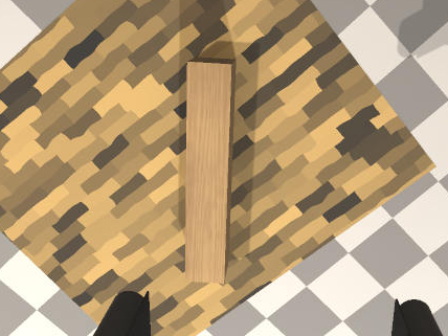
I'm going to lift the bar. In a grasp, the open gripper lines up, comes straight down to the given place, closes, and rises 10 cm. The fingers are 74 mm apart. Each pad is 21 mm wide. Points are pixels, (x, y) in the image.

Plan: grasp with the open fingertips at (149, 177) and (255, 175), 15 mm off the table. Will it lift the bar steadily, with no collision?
Yes.
